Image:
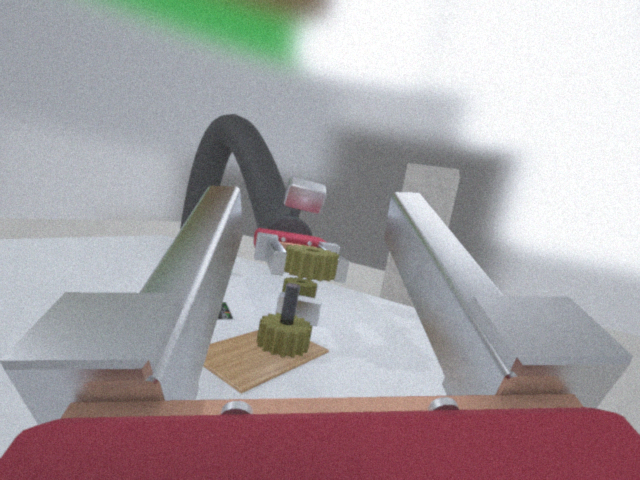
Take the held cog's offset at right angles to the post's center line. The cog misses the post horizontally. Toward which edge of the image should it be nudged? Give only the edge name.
left
